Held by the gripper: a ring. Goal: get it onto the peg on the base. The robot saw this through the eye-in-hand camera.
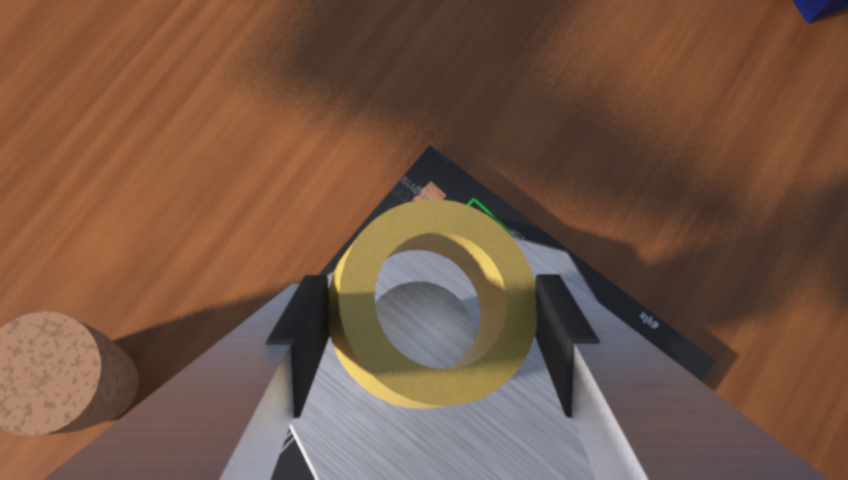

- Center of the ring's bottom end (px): [420, 311]
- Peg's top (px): [419, 335]
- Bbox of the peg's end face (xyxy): [363, 281, 474, 392]
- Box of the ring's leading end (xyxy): [326, 220, 509, 408]
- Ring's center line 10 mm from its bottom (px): [434, 303]
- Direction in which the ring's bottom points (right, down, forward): [-0.28, 0.25, 0.93]
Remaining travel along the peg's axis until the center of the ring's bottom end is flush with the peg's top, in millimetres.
Hard to tell from nearly end-on: about 0 to 17 mm. A look from the side would settle it.
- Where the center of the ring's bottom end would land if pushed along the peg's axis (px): [418, 321]
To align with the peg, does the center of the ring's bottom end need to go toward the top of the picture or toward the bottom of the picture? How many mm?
3 mm down
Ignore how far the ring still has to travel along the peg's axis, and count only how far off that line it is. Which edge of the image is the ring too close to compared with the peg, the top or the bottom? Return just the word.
top
